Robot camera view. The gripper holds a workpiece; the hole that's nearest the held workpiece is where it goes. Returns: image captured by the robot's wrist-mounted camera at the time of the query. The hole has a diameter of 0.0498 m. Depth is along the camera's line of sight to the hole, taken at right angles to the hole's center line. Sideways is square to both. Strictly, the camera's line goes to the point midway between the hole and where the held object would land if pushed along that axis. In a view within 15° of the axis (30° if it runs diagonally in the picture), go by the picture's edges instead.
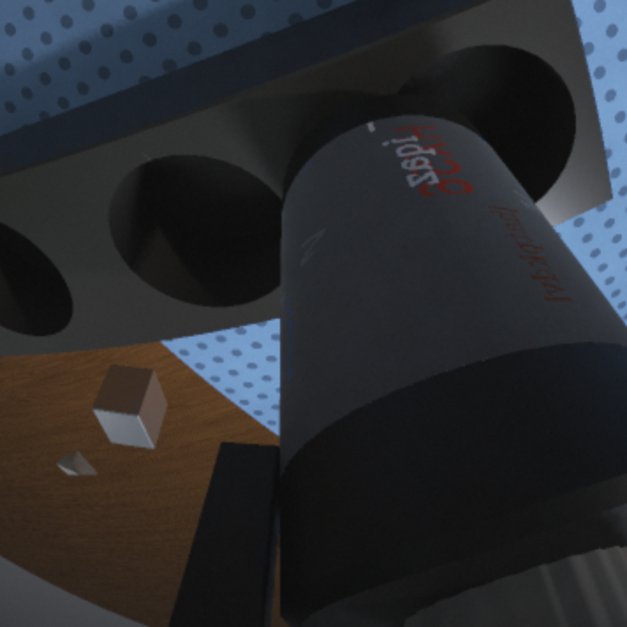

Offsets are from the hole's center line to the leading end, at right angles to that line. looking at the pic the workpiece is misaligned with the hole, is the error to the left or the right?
to the left
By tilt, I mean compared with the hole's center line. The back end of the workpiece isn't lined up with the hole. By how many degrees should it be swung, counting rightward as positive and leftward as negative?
-4°
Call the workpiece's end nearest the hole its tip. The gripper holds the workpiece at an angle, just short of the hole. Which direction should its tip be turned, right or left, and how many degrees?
Right, 4 degrees
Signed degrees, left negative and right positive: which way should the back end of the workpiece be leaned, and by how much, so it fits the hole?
-4°
